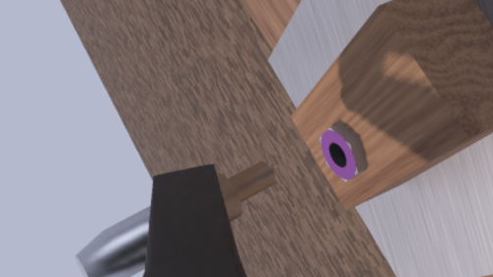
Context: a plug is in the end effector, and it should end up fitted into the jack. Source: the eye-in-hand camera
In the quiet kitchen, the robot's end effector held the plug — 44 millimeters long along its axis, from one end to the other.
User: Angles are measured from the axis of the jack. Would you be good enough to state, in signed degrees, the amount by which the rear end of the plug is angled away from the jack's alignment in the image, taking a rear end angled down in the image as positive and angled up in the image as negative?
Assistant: +3.5°
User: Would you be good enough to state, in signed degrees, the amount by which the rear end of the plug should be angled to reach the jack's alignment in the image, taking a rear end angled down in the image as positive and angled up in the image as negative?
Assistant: -3.5°
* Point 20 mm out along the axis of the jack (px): (256, 192)
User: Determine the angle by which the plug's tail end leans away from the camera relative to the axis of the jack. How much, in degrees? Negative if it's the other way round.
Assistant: -4.8
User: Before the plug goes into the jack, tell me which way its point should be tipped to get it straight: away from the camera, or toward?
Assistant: Toward
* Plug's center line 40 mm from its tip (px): (101, 261)
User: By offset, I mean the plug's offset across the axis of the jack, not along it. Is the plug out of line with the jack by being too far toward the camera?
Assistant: Yes
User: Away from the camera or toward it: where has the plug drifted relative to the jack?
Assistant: Toward it
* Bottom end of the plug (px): (270, 171)
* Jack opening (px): (337, 155)
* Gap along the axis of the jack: 16 mm
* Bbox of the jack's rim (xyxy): [329, 142, 346, 167]
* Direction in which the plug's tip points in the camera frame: [0.87, -0.43, 0.24]
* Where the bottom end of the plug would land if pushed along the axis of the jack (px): (335, 141)
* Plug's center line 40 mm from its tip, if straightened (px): (94, 250)
